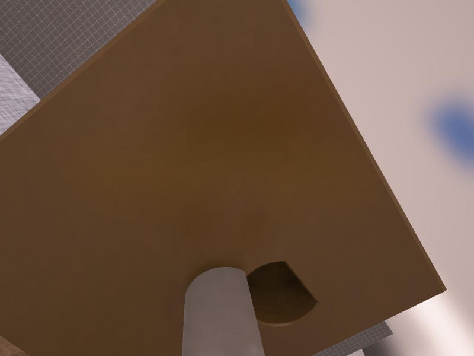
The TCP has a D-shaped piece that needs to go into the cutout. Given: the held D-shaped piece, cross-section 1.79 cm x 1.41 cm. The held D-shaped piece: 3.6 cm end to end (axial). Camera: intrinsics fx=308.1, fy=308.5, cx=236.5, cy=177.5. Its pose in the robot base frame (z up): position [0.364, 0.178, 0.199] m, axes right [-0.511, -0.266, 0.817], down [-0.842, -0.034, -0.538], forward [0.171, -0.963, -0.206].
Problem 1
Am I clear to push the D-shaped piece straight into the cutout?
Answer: No. Swing the D-shaped piece's tail end 5.7° left and 3.2° away from the camera, pivoting on its tip. Turn it 36.6° counterclockwise, as seen from its tail end. Move the D-shaped piece 14 mm right and 2 mm away from the camera. Then slide it straight in.
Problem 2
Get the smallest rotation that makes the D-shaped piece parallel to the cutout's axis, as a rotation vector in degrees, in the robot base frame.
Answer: [-6, -3, 0]
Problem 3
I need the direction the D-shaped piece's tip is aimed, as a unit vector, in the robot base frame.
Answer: [0.50, -0.86, -0.11]
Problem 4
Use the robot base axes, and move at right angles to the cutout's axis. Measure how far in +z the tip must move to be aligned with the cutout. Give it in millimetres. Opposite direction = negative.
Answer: 11
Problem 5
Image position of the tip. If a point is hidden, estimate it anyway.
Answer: (222, 297)
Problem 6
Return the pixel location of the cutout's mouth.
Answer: (280, 295)
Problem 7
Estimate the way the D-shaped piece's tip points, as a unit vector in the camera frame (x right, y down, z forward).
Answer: [-0.12, -0.33, 0.94]
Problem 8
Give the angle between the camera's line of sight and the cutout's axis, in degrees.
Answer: 44.9°
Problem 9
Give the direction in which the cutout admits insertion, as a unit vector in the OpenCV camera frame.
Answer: [-0.03, -0.39, 0.92]
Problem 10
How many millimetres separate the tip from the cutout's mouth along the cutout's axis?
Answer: 1 mm
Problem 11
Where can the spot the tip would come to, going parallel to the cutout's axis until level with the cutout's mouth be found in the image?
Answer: (222, 293)
